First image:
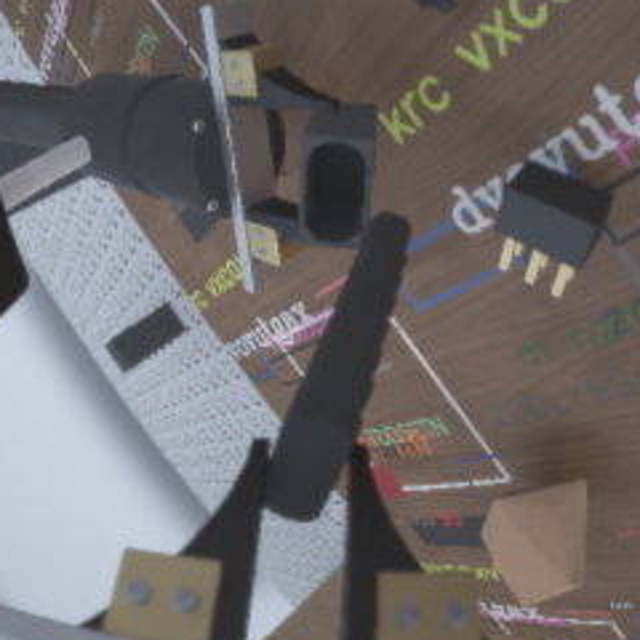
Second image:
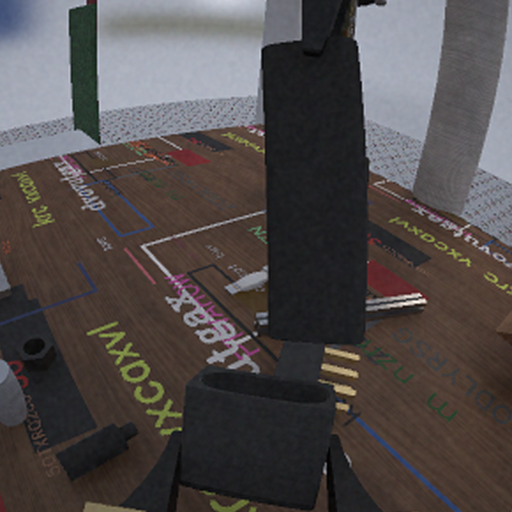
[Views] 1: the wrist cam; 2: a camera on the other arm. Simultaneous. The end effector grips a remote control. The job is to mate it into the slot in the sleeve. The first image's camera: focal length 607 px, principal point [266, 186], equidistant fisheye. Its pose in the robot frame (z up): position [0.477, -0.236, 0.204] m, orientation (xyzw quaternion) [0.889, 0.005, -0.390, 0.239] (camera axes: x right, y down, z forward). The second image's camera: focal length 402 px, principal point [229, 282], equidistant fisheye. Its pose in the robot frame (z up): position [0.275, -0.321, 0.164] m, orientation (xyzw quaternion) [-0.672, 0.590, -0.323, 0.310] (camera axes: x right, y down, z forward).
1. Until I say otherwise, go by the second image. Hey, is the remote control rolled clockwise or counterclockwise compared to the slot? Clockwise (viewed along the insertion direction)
Clockwise
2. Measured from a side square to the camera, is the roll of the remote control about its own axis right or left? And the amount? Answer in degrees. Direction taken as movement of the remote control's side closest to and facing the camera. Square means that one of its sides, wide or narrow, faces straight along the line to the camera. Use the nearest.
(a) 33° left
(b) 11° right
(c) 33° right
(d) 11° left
d
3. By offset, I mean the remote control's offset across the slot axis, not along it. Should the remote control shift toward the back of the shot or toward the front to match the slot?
Toward the front
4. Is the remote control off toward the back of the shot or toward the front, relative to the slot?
Toward the back
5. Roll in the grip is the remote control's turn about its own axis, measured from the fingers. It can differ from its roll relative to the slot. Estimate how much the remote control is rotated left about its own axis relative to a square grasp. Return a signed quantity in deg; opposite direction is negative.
11
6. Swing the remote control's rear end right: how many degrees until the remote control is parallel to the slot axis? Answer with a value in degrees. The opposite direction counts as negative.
7
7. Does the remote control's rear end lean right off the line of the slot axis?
No
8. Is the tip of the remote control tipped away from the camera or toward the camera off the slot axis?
Away
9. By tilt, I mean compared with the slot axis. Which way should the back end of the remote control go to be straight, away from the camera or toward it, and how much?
Away from the camera, 6 degrees.
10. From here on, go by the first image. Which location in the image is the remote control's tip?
[381, 256]
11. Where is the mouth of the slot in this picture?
[335, 195]
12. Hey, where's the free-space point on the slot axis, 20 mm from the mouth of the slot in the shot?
[328, 225]
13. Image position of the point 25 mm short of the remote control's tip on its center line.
[368, 294]
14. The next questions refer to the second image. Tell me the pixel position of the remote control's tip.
[316, 337]
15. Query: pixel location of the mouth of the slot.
[265, 385]
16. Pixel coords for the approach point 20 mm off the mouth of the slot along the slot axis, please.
[273, 321]
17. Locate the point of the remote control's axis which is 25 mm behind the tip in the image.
[317, 262]
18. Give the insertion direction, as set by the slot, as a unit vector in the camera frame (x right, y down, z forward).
[-0.11, 0.99, 0.07]
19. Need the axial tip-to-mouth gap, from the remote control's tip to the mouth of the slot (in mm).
13.9
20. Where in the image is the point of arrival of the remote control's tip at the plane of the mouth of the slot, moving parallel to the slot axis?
[310, 376]
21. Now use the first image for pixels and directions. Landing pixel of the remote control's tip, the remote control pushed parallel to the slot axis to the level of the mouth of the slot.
[383, 233]
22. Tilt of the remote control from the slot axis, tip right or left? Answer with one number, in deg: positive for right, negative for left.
7
